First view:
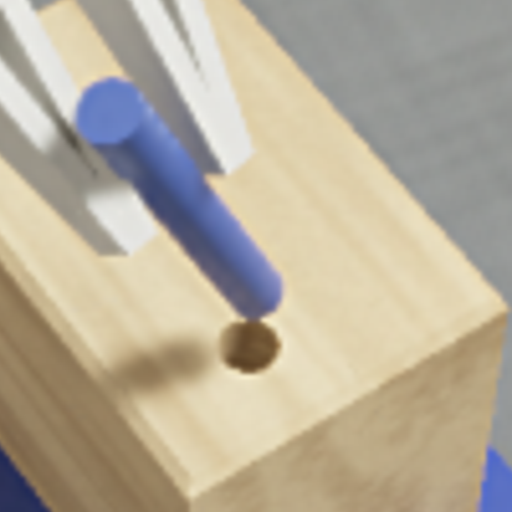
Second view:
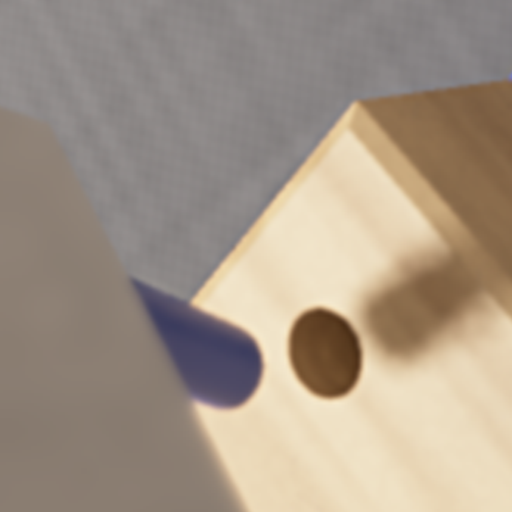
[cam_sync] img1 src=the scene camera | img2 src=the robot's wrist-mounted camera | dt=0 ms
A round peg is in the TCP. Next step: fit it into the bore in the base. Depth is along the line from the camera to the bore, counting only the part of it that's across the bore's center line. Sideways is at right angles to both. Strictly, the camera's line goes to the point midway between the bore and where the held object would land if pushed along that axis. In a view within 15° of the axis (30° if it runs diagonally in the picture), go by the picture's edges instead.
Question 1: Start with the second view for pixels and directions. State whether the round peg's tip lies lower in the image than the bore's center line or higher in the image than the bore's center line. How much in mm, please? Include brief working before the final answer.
Tip at (225, 366), bore at (324, 353)
Gap along the axis ≈ 9.9 mm
Pushed straight in, it lands at (315, 341)
Its miss has a component of 13.4 px up in the image
Scale that way ≈ 16.75 px/mm
Offset = 13.4 / 16.75 = 0.8 mm
Answer: Higher, 0.8 mm

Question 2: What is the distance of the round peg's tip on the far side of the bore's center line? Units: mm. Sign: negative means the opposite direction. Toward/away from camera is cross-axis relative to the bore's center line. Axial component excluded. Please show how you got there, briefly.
The second view: tip at (225, 366), bore at (324, 353)
The first view: tip at (255, 291), bore at (248, 346)
Let g be the gap along the axis, d the offset away from the second view's camera, and s the offset downward in the second view
s ≈ -0.8 mm
In the second view it looks 5.9 mm out along the axis: 0.57 g + 0.82 d = 5.9
In the first view it looks 0.5 mm across the axis (right is positive): 0.99 d - 0.16 s = 0.5
Solving: g = 9.8 mm, d = 0.4 mm
Answer: 0.4

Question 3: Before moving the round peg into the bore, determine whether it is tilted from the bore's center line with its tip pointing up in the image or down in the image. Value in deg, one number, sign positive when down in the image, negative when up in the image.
14

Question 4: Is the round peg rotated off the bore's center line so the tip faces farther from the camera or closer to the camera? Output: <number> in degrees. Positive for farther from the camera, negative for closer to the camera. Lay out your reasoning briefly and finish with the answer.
Tip at (225, 366)
10 mm back along its center line: (155, 338)
If it were straight, that would be at (123, 394)
The difference has a component of 37.5 px closer to the camera
At about 13.7 px/mm, that's 37.5 / 13.7 = 2.7 mm
Its back end leans asin(2.7 / 10) = 16° that way, so its tip points farther from the camera
Answer: 16
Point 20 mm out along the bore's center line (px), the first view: (251, 217)
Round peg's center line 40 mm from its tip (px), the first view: (133, 141)
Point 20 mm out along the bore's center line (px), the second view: (132, 407)
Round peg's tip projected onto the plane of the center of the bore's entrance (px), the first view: (254, 353)
